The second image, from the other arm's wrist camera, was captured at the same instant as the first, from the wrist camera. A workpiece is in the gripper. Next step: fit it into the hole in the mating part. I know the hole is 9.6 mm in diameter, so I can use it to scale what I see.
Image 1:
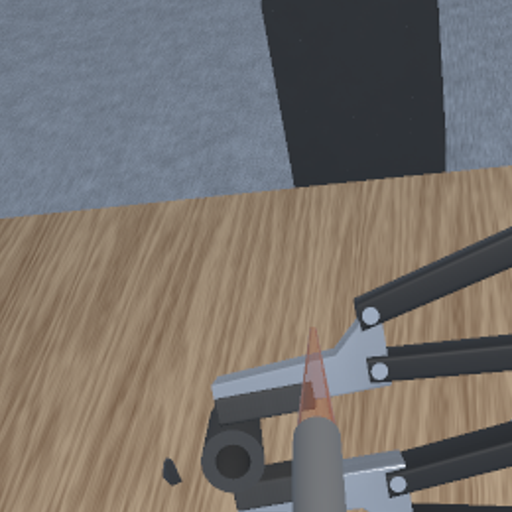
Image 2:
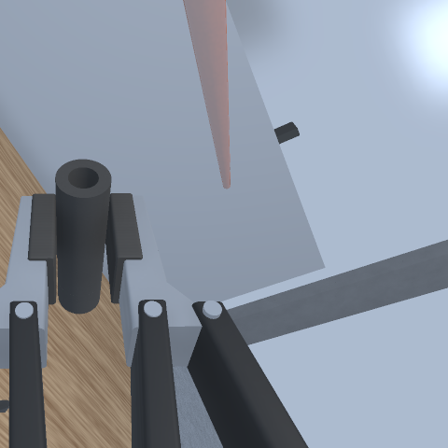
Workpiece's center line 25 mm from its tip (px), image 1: (314, 374)
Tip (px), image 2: (226, 186)

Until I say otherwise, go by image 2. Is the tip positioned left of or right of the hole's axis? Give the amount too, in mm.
38 mm right
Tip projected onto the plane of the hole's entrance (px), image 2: (206, 244)
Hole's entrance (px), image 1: (233, 461)

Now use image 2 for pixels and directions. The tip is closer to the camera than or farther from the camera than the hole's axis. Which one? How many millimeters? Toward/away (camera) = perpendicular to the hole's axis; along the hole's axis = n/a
18 mm closer
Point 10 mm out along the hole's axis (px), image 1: (232, 469)
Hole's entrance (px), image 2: (83, 177)

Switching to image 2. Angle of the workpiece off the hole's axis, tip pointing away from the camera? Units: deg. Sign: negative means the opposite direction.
-2

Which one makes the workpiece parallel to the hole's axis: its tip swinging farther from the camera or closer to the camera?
Farther
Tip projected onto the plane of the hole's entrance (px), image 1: (307, 324)
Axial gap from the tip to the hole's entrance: 22 mm

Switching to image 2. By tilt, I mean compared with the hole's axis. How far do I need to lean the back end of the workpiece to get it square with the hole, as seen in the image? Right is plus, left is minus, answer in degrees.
19°

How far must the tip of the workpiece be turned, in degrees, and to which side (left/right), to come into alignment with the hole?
19 degrees, left
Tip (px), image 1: (312, 329)

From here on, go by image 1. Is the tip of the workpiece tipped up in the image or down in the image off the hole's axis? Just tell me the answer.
Up

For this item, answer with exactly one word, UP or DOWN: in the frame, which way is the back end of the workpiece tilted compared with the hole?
DOWN
